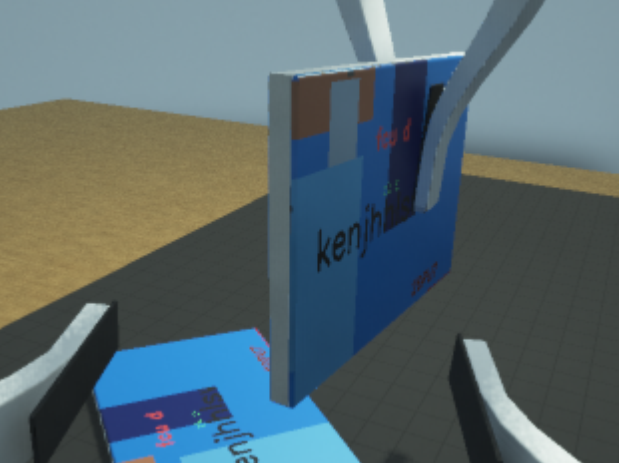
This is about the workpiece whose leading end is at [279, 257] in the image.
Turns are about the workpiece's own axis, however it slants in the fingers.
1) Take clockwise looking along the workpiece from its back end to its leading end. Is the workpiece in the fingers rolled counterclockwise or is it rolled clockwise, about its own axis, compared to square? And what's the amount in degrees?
5° clockwise
